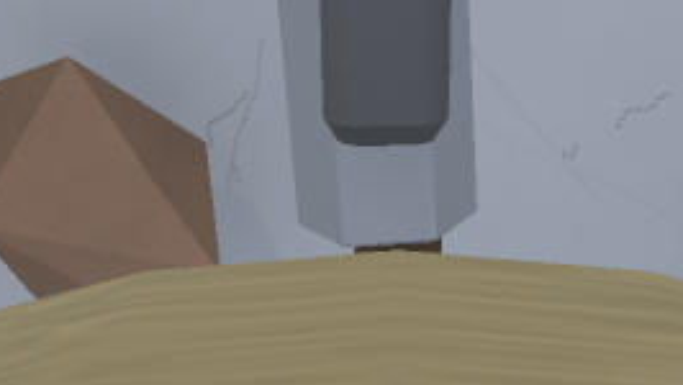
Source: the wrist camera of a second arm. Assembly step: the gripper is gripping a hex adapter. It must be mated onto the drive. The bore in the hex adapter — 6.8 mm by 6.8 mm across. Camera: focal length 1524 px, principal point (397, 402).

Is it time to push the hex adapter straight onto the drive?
No. Tilt the hex adapter's back end 3.5° right and 2.3° to the near side, pivoting on its leading end. Turn it 2.2° clockwise, as seen from its back end. Shift the hex adapter 1 mm right and 2 mm to the near side. Then guide it straight on.
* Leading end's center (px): (388, 220)
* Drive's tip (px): (397, 234)
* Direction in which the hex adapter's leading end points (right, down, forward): [0.06, 0.90, 0.43]

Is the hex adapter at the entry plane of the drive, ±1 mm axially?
Yes
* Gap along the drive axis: 1 mm
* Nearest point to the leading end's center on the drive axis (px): (397, 227)
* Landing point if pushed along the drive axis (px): (388, 227)
